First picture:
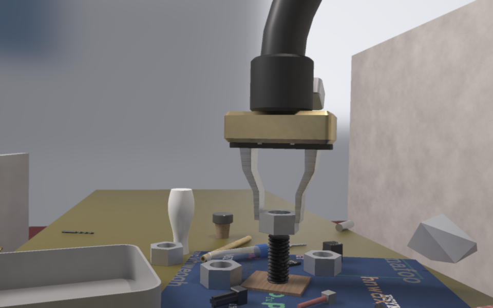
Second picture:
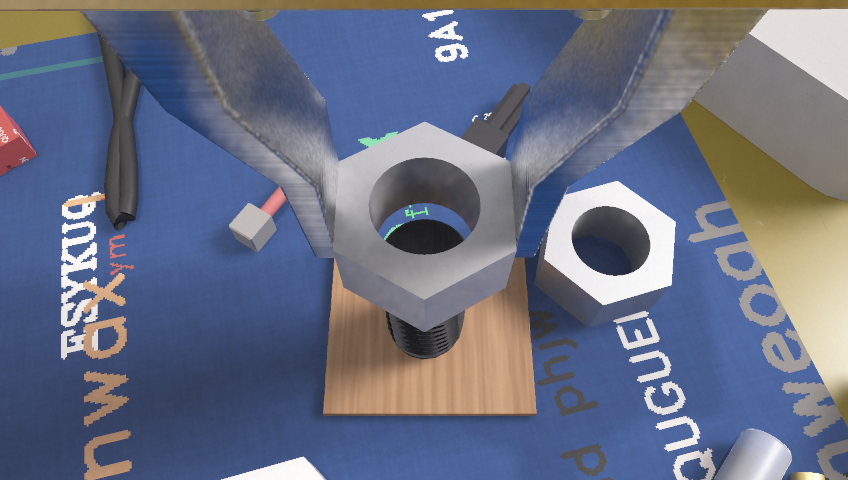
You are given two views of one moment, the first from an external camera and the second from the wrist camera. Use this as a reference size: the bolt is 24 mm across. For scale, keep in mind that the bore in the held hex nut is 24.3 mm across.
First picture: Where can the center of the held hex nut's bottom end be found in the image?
[278, 231]
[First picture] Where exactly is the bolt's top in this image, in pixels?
[279, 235]
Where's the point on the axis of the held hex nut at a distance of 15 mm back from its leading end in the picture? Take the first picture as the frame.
[279, 217]
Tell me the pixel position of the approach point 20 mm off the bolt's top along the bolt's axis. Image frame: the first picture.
[279, 216]
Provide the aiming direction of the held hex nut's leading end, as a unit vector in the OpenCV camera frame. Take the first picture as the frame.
[-0.02, 1.00, 0.03]
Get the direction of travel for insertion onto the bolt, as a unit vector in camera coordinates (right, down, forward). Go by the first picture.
[-0.02, 1.00, 0.03]
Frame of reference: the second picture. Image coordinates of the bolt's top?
[425, 257]
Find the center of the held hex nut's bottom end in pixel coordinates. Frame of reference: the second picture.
[424, 246]
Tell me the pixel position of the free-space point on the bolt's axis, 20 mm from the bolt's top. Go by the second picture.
[425, 219]
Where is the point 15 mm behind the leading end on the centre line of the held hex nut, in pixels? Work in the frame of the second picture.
[424, 216]
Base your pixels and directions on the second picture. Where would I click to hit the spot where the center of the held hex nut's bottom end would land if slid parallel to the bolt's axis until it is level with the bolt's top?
[424, 254]
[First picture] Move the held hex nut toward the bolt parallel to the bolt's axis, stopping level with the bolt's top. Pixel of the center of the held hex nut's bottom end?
[278, 235]
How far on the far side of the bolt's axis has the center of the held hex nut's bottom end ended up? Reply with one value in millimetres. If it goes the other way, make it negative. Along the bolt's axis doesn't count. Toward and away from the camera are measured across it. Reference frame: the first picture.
-1
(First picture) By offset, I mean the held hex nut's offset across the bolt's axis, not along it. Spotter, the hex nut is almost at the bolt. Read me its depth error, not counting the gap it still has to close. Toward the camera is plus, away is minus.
+1 mm
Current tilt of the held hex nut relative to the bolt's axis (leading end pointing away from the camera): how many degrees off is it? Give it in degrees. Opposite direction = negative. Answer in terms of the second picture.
0
